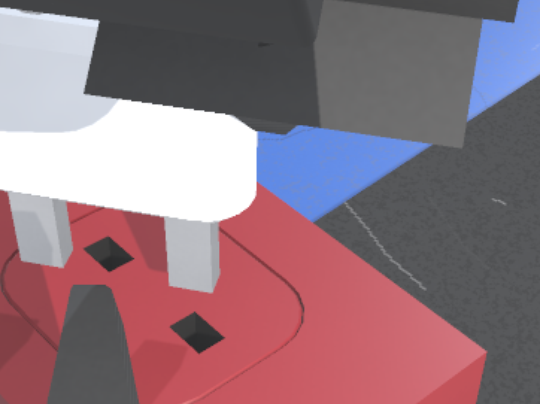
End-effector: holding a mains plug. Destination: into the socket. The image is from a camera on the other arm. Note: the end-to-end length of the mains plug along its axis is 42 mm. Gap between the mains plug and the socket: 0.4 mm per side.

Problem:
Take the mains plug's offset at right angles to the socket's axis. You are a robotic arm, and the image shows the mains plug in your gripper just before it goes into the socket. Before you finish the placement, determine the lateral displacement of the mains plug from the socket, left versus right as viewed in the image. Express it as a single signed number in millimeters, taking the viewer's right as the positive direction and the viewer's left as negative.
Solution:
-4.1 mm

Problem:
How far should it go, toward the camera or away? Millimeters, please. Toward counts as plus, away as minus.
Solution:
-1.2 mm

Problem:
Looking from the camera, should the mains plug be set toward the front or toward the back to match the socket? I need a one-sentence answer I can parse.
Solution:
It should be set toward the back.

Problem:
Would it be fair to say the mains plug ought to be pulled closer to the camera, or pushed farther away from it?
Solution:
pushed

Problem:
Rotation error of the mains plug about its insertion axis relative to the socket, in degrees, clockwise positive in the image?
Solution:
-36

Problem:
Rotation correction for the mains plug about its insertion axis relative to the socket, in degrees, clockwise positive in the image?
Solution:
+36

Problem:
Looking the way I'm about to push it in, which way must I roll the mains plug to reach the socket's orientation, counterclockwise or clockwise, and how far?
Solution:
Clockwise, 36°.
